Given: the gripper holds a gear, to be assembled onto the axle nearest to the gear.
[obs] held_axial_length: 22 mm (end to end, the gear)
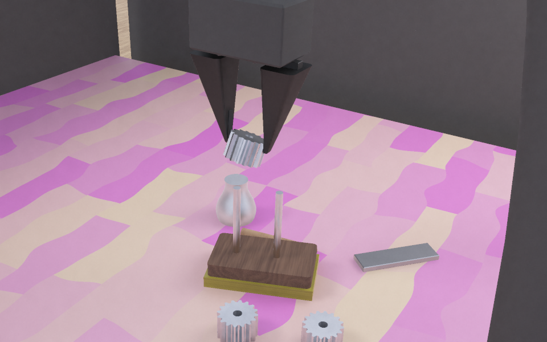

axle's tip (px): [237, 187]
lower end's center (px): [241, 159]
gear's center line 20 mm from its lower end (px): [248, 138]
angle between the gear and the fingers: 20 degrees
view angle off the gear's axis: 75 degrees
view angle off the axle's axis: 61 degrees
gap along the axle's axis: 29.2 mm
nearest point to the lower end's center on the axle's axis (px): [237, 158]
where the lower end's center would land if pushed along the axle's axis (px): [241, 188]
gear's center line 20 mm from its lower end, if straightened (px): [241, 139]

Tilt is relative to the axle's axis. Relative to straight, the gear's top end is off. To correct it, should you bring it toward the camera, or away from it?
toward

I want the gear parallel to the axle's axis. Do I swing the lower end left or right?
right

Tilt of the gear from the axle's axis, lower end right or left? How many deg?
left, 18 degrees
